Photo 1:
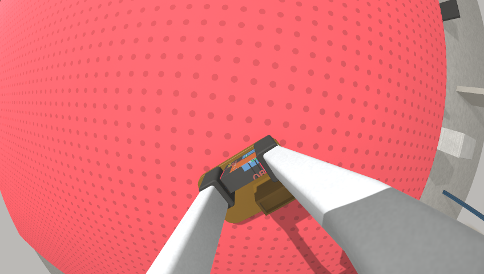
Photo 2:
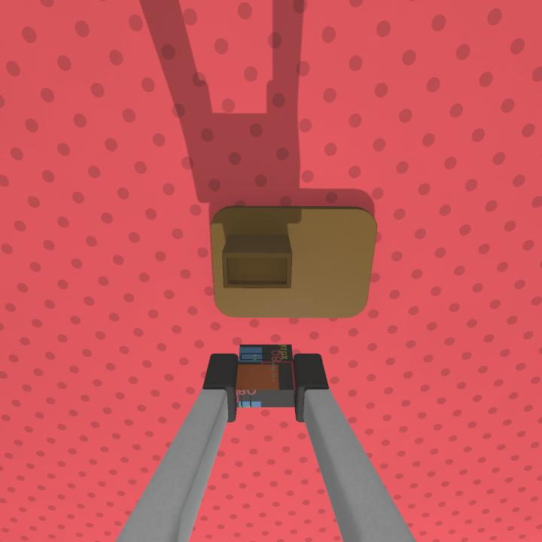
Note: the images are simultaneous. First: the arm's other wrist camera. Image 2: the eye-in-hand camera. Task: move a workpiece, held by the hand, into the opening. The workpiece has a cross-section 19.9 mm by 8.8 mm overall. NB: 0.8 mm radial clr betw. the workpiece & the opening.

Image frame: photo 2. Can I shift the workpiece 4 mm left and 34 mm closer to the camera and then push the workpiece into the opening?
No. Swing the workpiece's back end 7 degrees closer to the camera, pivoting on its leading end. Then make that move, and slide it straight in.
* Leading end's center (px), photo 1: (245, 163)
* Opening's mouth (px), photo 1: (277, 200)
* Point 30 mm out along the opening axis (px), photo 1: (288, 231)
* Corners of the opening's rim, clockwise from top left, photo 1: (259, 202), (288, 186), (295, 197), (266, 213)
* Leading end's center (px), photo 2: (265, 352)
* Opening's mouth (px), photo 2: (257, 271)
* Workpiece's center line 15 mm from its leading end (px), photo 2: (265, 382)
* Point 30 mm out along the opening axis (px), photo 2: (254, 313)
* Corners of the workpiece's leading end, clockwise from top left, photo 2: (239, 344), (291, 344), (290, 360), (240, 360)
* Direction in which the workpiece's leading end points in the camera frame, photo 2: [0.00, -0.49, 0.87]
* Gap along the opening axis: 2 mm
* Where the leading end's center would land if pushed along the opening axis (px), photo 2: (265, 349)
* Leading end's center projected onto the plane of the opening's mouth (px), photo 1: (245, 162)
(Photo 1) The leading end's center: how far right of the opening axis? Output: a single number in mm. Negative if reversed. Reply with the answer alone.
-13
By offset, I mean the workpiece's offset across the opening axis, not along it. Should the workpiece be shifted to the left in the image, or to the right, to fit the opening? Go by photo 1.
It should be shifted to the right.
